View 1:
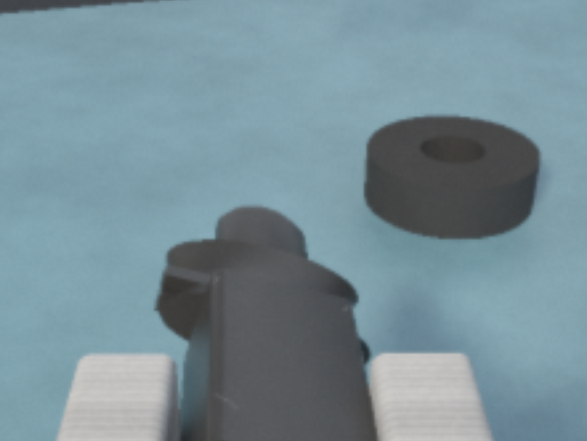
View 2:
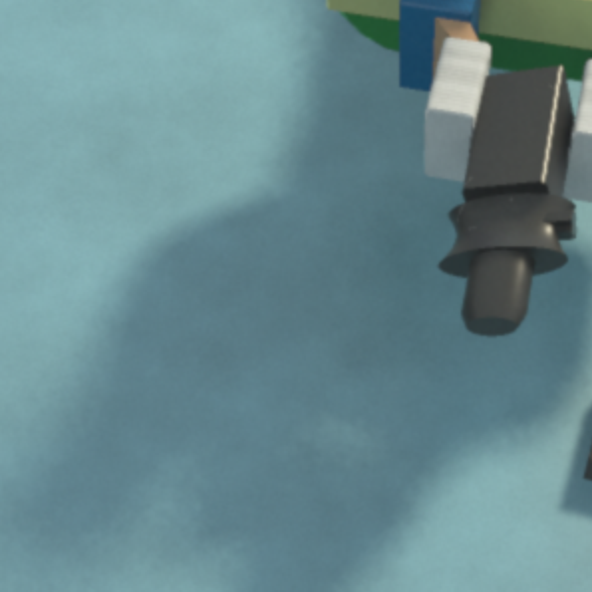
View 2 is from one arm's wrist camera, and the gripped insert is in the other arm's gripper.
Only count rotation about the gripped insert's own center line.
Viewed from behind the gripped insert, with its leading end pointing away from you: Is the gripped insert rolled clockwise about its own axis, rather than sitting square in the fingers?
yes

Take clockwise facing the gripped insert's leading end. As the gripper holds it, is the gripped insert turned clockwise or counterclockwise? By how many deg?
counterclockwise, 18 deg
